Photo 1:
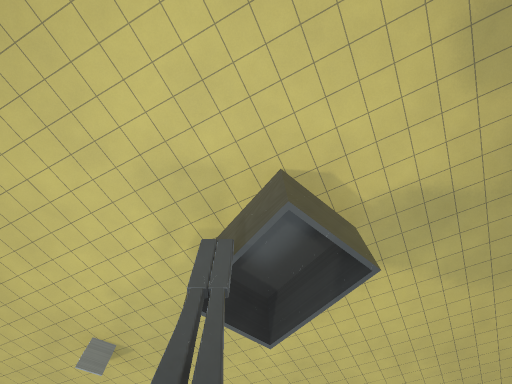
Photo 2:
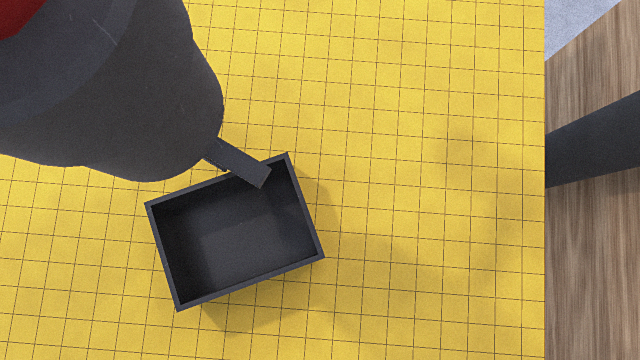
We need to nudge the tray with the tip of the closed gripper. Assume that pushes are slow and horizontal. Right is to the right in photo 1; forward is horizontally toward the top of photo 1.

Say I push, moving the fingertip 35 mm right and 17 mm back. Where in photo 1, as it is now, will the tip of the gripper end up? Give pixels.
[273, 263]

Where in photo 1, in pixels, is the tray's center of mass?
[274, 259]

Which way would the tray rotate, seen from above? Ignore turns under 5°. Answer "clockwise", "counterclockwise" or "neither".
clockwise

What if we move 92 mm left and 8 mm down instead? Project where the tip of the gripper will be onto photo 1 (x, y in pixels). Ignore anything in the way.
[79, 236]

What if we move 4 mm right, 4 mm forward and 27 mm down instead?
[227, 214]

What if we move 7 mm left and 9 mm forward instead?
[205, 232]

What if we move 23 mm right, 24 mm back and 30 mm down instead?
[255, 242]
